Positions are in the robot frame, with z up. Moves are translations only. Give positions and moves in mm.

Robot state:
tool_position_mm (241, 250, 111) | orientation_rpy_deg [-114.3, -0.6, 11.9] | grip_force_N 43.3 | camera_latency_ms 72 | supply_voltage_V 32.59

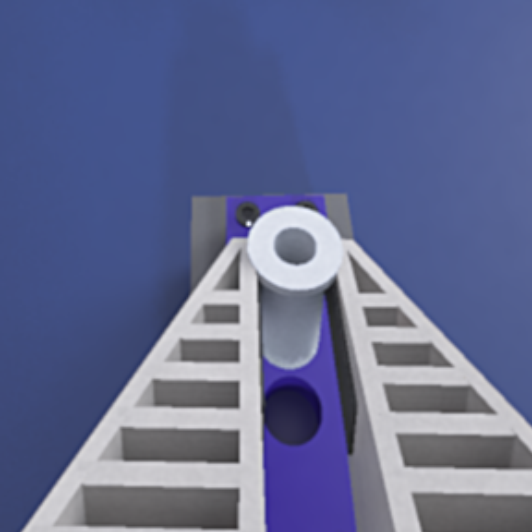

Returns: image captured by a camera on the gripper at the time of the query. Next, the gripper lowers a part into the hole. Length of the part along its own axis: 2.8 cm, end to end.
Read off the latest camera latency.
72 ms
